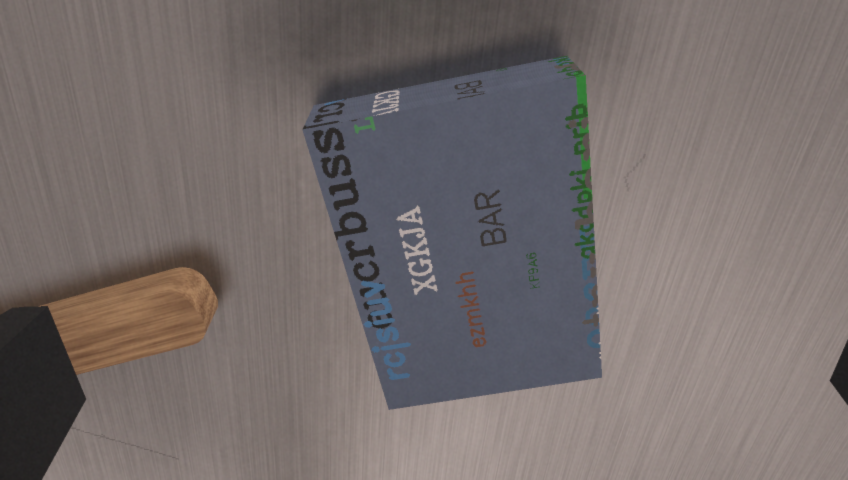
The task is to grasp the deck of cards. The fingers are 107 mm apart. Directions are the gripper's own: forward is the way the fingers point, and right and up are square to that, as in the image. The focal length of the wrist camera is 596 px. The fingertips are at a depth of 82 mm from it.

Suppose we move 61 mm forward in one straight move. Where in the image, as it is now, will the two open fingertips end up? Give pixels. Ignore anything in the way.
(203, 173) and (677, 162)

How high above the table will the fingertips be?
15 mm

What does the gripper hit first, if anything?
Nothing
